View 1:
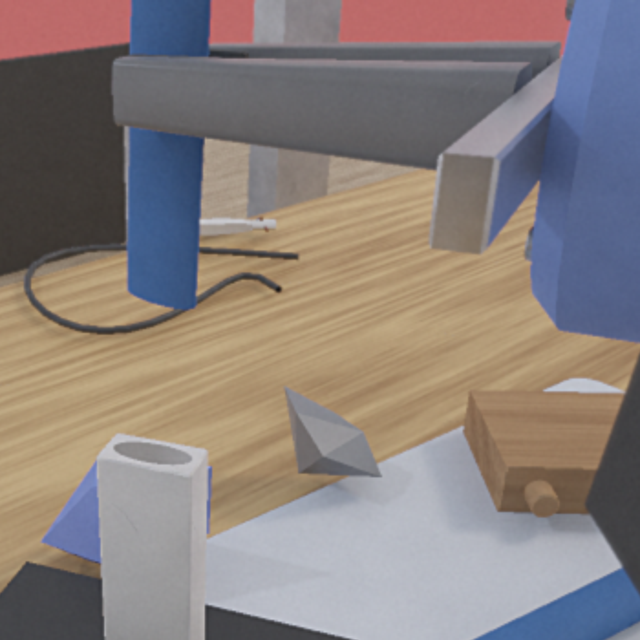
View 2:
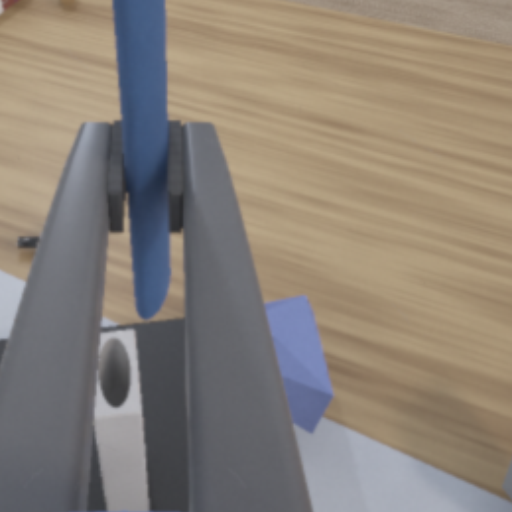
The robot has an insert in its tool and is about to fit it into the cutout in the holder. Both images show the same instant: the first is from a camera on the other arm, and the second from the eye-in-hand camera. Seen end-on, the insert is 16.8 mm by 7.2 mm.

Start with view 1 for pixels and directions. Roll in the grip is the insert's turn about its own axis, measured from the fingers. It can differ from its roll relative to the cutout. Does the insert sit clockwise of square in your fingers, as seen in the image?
Yes
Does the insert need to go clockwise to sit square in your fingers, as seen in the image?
No
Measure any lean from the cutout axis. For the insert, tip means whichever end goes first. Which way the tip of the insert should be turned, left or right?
It should be turned to the right.
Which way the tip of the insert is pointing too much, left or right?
It points too much to the left.
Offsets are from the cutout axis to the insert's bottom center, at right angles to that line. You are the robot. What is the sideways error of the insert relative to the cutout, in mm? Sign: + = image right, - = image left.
+2 mm
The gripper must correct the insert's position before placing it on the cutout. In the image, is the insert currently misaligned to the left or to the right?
To the right
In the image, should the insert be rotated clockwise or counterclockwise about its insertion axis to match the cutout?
counterclockwise
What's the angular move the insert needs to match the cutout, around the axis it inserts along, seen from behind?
18.2 degrees counterclockwise
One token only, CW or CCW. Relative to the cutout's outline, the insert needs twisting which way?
CCW
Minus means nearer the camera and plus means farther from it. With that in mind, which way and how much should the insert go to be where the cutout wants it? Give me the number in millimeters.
-10 mm
